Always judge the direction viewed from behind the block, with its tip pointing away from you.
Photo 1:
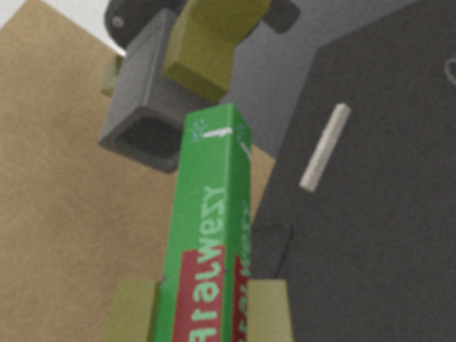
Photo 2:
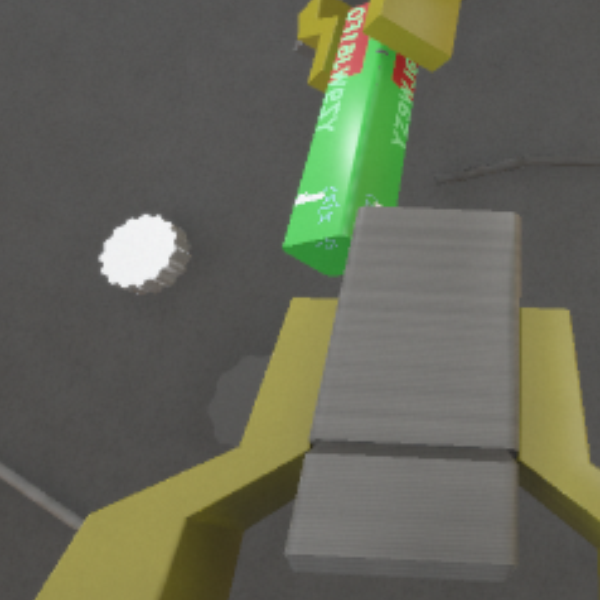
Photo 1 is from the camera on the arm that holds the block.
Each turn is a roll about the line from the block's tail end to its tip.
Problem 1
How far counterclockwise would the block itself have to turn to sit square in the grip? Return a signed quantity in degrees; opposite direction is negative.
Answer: -22

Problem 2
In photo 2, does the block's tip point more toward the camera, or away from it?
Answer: toward
